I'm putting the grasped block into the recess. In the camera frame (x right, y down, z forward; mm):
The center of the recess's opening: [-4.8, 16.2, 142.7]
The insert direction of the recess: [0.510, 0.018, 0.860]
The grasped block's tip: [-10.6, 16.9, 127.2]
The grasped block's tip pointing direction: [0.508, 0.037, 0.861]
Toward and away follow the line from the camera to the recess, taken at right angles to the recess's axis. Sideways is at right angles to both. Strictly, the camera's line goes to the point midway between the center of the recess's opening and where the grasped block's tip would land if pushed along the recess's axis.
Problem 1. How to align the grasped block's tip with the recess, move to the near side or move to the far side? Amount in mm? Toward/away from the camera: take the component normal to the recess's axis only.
Far side, 2.7 mm

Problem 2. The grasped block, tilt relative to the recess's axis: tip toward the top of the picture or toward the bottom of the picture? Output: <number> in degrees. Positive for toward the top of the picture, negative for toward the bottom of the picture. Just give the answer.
-1

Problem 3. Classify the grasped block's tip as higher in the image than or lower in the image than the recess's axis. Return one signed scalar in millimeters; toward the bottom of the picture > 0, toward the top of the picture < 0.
1.6
